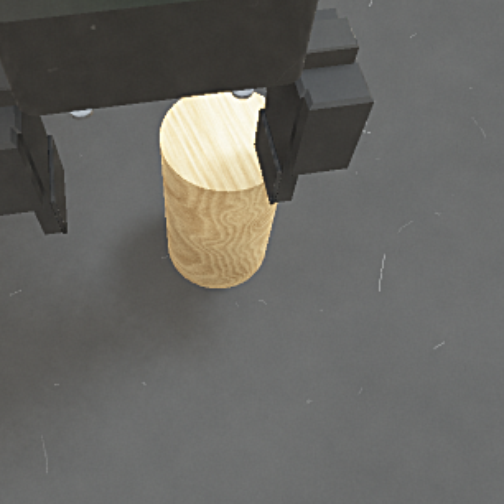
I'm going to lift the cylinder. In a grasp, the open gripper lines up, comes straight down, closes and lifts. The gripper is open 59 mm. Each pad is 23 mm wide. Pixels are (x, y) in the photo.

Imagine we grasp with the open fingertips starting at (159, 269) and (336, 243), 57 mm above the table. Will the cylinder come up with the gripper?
No
